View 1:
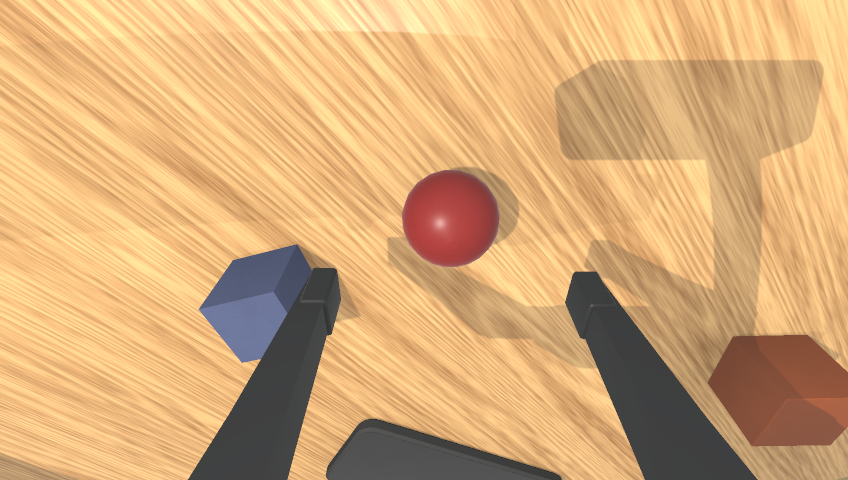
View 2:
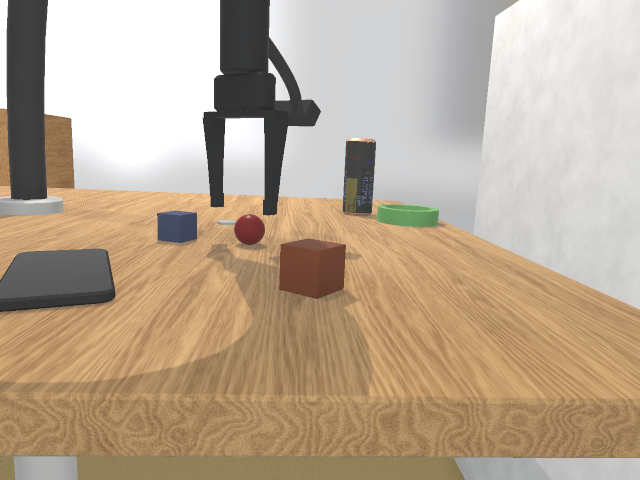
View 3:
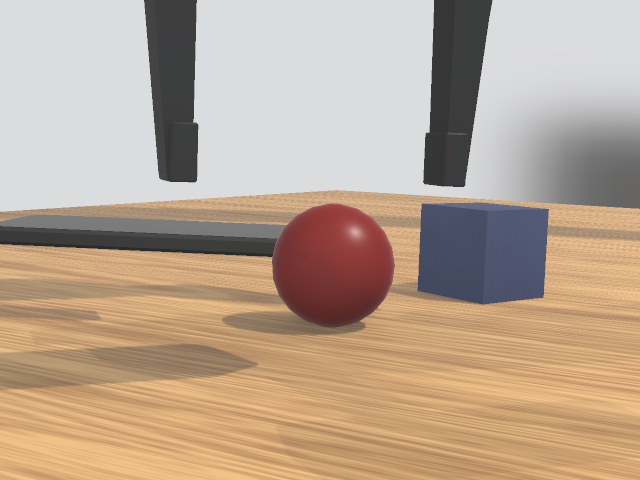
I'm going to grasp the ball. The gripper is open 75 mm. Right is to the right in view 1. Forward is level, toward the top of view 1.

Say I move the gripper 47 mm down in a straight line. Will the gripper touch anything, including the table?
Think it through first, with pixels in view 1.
Path of the gripper's tip: (453, 286) to (447, 215)
Height above the table: 40 mm to -7 mm
After 40 mm, a finger hits the table at (338, 208).
Answer: Yes.
